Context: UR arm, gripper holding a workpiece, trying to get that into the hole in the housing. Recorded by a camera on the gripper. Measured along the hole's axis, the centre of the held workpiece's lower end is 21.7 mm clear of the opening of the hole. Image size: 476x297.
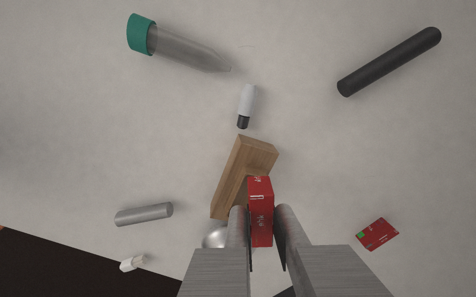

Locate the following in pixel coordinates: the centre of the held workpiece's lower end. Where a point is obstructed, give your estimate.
[258, 201]

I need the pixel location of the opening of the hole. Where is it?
[245, 199]

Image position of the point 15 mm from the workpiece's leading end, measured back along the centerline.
[260, 215]

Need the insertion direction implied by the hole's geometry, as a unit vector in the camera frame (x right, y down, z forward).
[-0.11, -0.43, 0.89]

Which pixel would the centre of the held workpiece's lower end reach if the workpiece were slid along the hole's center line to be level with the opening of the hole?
[253, 185]

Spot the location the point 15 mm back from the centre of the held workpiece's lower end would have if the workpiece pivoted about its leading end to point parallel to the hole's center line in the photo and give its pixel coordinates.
[262, 215]

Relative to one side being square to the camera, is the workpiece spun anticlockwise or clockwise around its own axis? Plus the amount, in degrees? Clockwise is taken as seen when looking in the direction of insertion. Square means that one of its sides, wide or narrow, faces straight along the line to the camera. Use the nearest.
5° clockwise

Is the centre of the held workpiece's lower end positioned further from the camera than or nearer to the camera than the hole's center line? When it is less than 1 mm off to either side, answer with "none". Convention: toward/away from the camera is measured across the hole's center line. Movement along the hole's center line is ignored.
Nearer

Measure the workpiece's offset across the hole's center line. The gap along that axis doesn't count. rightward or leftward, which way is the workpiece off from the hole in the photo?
rightward

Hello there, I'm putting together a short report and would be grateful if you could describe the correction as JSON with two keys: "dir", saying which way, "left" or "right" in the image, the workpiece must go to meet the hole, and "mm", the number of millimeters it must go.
{"dir": "left", "mm": 10.8}

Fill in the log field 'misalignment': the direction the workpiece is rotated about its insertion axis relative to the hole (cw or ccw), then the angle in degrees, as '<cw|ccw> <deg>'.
ccw 24

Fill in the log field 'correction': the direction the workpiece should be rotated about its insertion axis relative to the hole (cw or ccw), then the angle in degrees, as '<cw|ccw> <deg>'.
cw 24

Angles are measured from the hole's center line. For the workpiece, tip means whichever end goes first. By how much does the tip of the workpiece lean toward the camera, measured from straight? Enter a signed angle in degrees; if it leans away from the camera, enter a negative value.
-4°

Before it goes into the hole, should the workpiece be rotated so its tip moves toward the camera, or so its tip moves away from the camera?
It should be rotated so its tip moves toward the camera.
